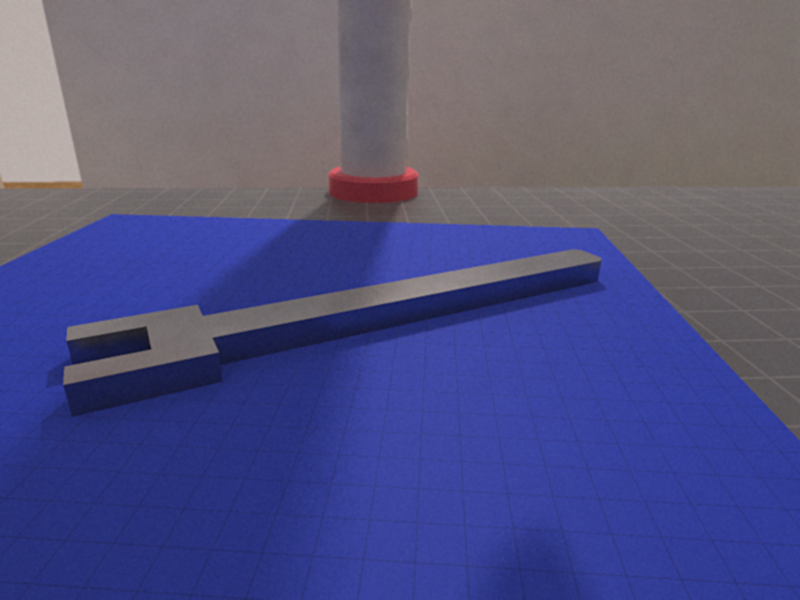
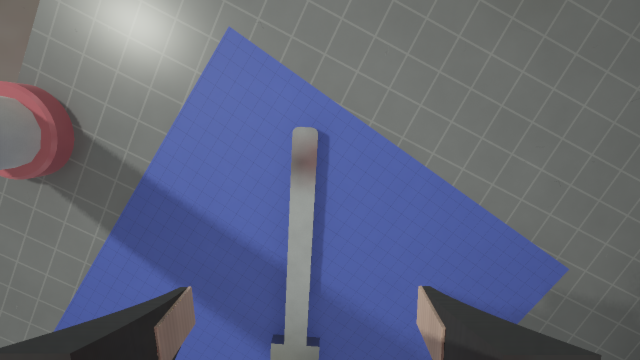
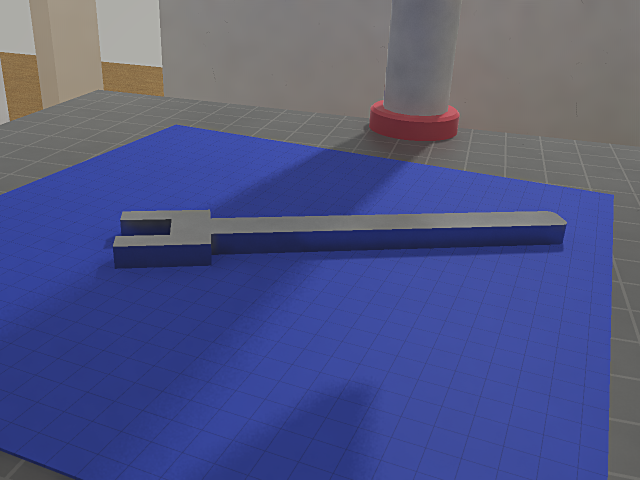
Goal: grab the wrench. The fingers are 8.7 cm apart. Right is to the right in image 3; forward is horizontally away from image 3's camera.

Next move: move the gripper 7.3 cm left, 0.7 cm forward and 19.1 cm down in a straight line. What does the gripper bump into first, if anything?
The table
